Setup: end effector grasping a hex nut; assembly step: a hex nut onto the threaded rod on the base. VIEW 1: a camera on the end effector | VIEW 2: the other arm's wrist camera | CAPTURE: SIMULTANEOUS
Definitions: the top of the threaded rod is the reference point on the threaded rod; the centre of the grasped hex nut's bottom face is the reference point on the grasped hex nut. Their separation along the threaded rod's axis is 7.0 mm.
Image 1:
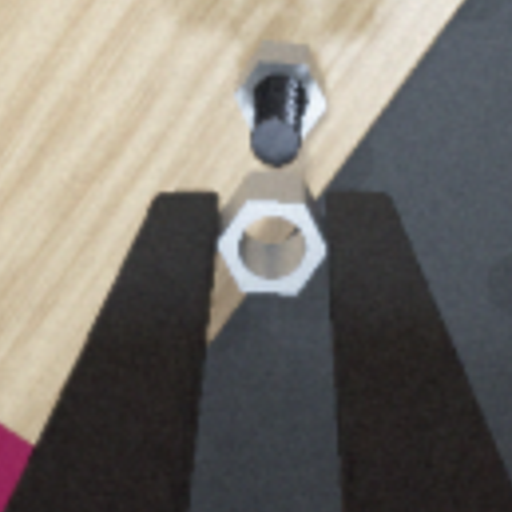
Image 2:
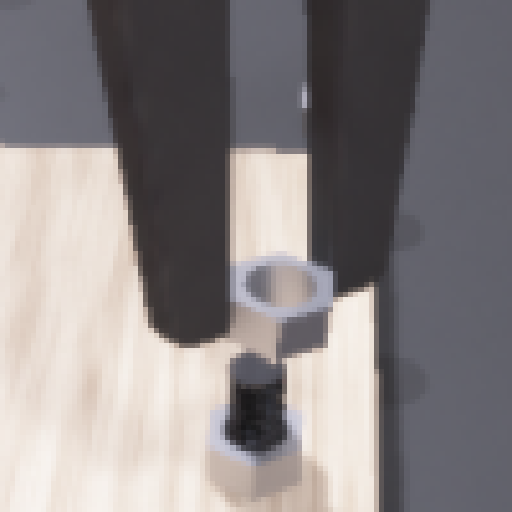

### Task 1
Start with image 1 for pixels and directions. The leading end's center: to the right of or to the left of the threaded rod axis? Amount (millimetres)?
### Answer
0.5 mm right

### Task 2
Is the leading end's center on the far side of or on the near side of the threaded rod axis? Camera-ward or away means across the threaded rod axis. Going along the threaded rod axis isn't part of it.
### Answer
Far side
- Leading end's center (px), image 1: (272,213)
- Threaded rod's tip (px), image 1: (275,144)
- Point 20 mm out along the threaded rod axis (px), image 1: (259,277)
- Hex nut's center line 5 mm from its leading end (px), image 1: (272,247)
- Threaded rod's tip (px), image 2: (257,366)
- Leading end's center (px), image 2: (276,328)
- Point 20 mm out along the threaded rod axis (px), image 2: (258,201)
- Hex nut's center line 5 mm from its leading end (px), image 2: (280,286)
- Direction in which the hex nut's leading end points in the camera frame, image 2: [0.00, 0.80, 0.60]
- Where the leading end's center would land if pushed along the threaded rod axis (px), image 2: (275,383)
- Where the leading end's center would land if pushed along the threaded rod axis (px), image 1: (276,170)

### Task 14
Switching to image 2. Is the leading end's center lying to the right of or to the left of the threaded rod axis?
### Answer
Right

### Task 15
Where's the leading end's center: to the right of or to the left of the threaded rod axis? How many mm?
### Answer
1.9 mm right
